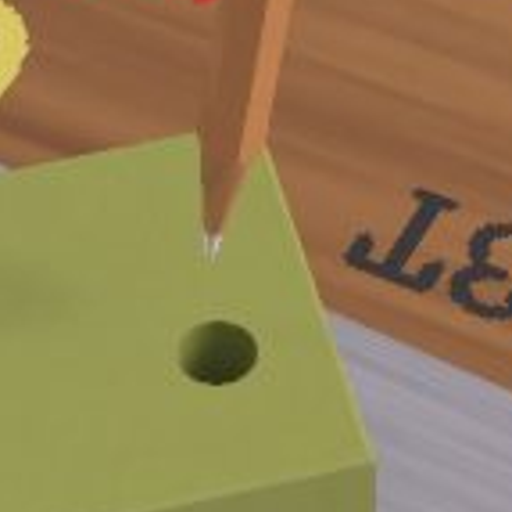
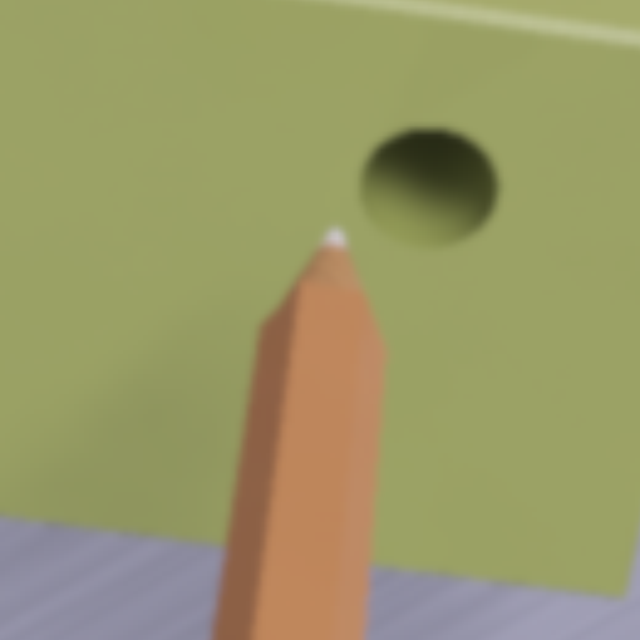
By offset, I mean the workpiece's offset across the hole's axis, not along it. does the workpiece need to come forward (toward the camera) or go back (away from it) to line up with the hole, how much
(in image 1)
forward, 6 mm
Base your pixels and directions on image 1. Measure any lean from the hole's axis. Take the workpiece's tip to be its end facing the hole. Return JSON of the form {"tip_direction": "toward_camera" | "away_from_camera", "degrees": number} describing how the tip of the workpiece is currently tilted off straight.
{"tip_direction": "toward_camera", "degrees": 5}
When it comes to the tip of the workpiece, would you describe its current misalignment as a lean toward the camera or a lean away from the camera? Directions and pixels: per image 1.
Toward
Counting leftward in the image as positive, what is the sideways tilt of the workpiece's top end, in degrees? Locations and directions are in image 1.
-10°
